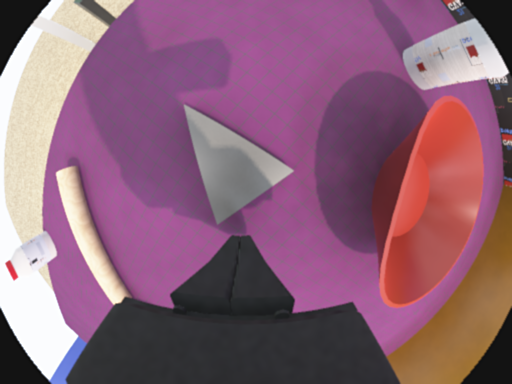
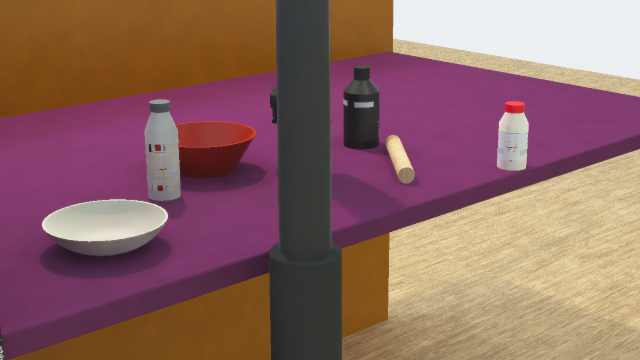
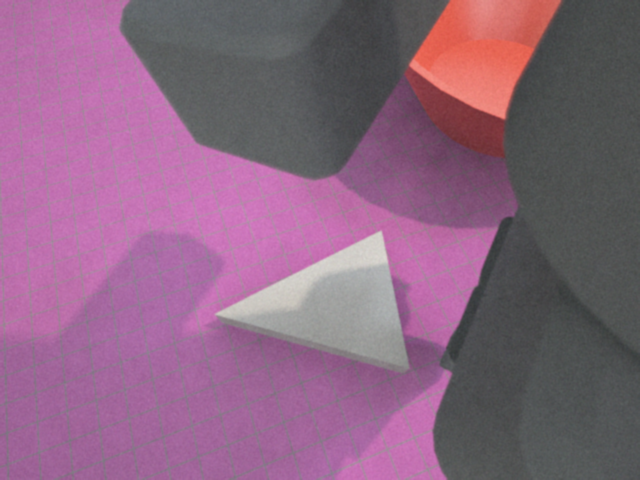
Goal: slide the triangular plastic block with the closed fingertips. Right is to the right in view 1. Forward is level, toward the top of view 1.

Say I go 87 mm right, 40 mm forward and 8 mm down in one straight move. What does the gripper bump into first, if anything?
The bowl
